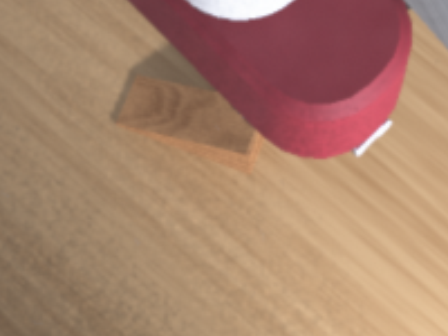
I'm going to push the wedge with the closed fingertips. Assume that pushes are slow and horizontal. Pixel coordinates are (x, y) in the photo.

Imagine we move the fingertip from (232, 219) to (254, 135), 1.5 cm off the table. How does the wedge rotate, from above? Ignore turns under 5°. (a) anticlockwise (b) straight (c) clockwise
a
